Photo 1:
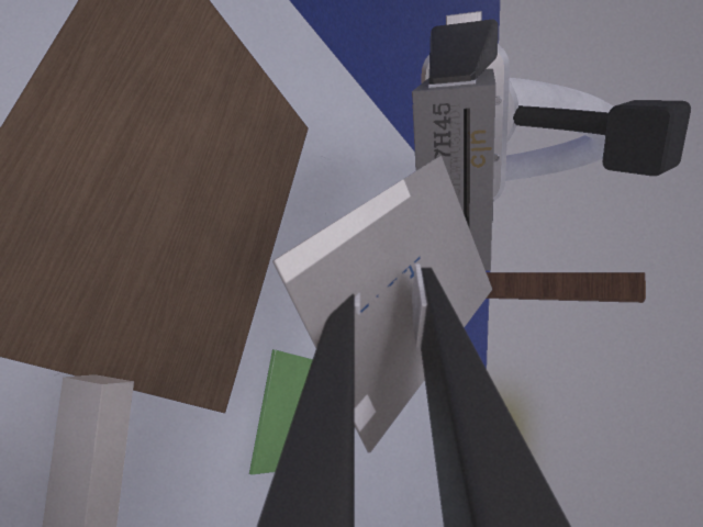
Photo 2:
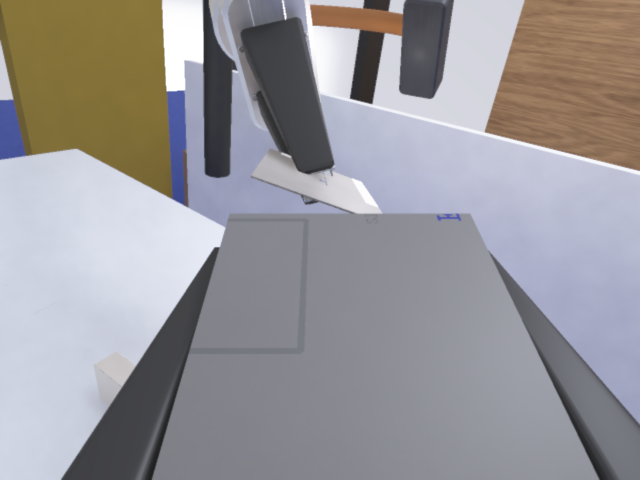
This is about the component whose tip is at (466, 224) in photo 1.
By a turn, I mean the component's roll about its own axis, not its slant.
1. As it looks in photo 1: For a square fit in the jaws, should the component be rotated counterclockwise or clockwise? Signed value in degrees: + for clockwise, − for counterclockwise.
29
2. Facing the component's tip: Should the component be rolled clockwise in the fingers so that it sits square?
no
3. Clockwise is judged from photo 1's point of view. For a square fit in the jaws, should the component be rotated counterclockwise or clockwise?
clockwise
